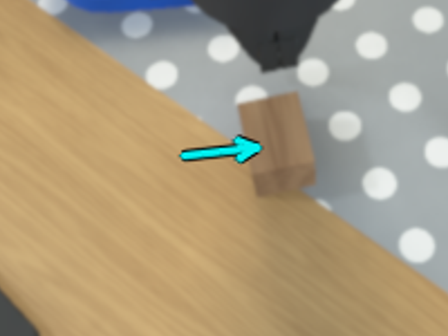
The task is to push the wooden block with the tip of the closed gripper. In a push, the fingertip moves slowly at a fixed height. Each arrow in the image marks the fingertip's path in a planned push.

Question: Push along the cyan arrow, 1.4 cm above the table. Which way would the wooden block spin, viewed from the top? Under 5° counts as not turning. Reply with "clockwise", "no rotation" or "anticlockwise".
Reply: no rotation
